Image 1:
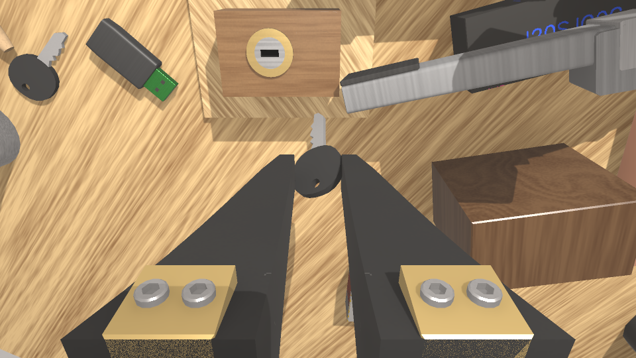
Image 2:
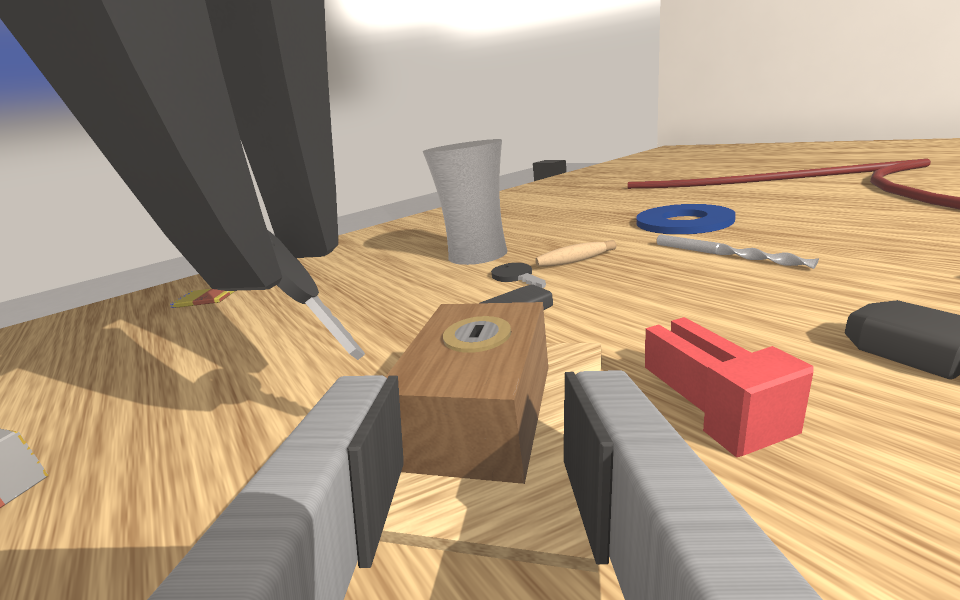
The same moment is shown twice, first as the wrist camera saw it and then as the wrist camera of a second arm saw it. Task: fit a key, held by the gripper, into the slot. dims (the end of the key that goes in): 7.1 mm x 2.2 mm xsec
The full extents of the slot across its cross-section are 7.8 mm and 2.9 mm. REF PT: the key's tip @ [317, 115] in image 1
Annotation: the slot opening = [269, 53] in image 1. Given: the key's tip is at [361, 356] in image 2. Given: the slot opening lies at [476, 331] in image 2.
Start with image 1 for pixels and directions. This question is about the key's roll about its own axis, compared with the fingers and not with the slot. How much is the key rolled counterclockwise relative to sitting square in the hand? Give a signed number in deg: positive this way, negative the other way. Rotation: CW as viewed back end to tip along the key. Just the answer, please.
30

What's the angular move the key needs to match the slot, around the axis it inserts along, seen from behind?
30 degrees clockwise

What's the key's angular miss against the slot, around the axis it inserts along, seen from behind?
30 degrees counterclockwise

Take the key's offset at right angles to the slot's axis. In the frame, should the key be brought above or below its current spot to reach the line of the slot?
Above

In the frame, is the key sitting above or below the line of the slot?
Below

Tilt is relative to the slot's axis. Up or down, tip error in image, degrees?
Up 30°
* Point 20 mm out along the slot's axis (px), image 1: [263, 61]
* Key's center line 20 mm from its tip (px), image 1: [317, 150]
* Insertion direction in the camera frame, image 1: [0.00, -0.45, 0.89]
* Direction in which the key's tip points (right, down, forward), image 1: [0.00, -0.83, 0.55]
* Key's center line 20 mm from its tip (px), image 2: [311, 298]
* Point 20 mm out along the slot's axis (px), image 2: [466, 267]
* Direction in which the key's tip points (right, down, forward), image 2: [0.59, 0.78, 0.20]
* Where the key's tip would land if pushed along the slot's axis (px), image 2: [364, 367]
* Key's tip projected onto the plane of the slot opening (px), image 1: [317, 112]
